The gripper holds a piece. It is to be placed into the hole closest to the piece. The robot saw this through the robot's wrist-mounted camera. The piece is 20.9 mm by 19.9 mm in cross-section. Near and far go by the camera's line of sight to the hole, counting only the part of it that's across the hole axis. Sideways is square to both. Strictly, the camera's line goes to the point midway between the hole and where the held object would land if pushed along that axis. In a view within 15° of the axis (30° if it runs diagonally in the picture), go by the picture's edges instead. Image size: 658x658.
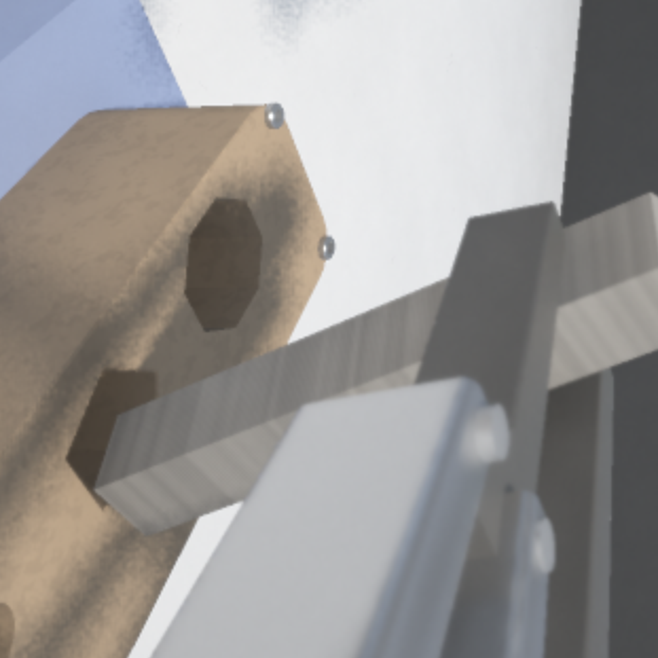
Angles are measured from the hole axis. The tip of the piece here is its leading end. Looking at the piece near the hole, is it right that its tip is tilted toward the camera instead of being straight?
No
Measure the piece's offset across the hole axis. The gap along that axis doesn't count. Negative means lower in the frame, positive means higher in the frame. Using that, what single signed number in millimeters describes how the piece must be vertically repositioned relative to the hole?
+6.0 mm
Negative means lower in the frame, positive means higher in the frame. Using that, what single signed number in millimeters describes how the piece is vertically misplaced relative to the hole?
-6.0 mm
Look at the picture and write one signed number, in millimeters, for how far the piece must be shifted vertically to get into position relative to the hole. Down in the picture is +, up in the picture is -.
-6.0 mm
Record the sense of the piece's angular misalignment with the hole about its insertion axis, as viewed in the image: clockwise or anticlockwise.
clockwise
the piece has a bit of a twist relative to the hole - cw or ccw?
cw
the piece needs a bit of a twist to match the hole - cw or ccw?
ccw
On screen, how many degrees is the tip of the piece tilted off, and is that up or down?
17°, down
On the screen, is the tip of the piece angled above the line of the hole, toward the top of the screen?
No
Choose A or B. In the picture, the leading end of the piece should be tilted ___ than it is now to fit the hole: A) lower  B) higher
B
